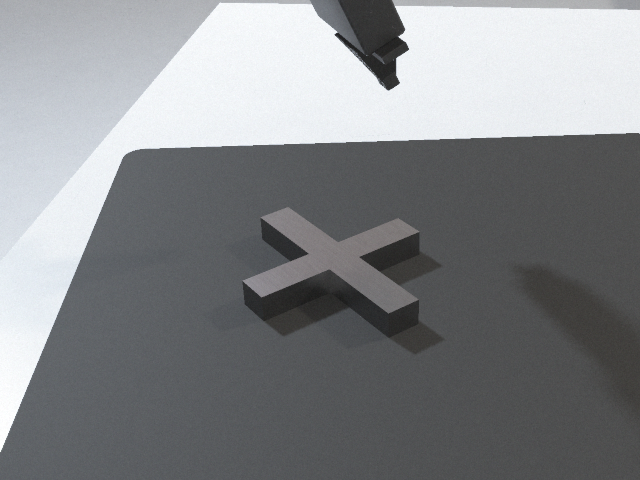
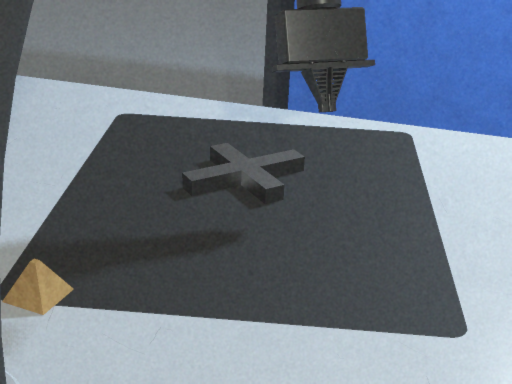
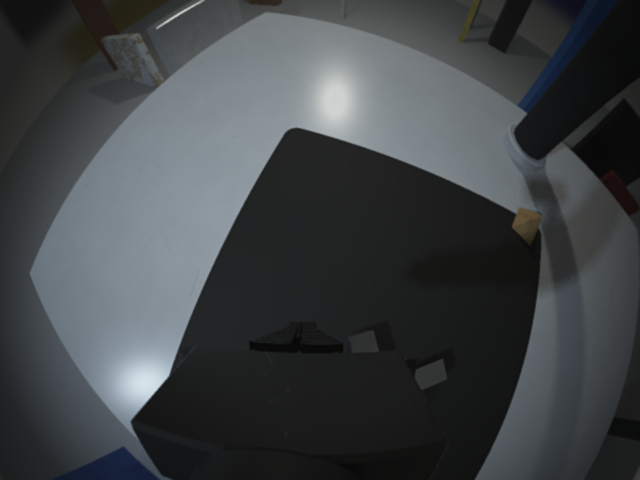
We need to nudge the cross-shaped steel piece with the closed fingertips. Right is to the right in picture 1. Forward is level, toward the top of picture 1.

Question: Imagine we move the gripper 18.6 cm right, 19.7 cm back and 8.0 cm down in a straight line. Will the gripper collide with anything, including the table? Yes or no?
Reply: No
